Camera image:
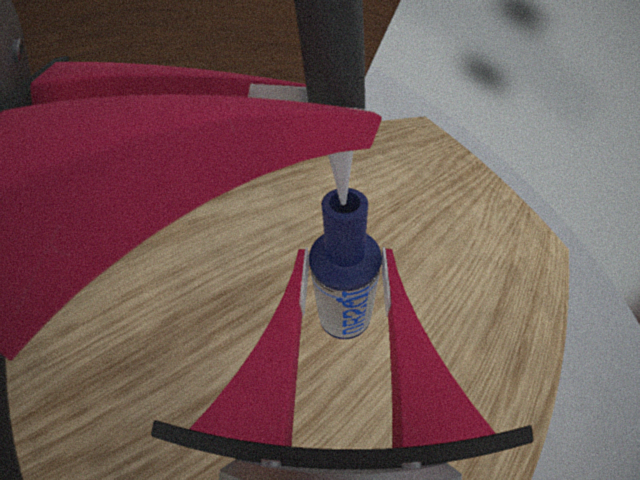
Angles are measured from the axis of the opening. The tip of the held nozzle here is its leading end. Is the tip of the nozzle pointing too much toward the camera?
No

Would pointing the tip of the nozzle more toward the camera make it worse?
No
